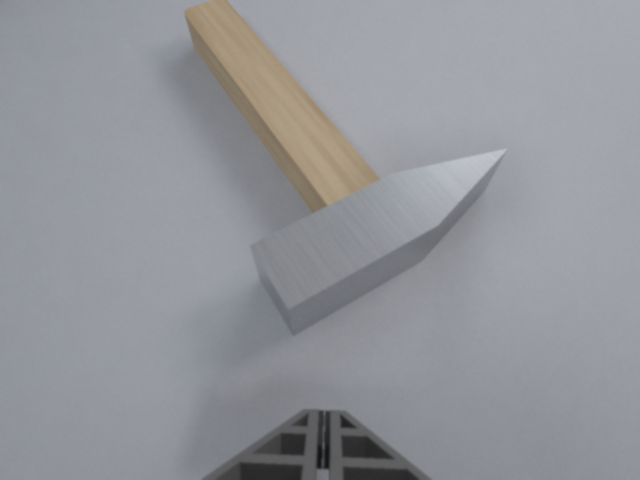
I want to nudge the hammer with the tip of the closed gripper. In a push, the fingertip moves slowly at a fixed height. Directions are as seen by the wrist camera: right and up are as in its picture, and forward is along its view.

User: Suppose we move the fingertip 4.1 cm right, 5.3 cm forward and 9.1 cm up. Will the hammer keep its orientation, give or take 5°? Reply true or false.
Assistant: false

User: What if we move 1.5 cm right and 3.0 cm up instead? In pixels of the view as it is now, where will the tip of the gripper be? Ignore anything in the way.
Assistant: (374, 322)

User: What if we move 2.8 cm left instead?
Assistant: (230, 421)

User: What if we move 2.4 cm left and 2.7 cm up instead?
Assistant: (244, 332)

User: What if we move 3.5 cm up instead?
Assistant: (324, 304)
